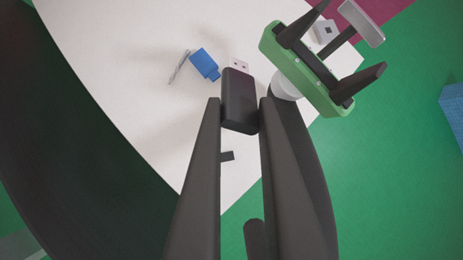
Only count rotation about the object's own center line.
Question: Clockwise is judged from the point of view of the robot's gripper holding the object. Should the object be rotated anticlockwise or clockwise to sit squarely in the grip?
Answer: anticlockwise

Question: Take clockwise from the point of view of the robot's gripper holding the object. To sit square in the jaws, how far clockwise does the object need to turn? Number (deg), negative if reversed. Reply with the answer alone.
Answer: -28
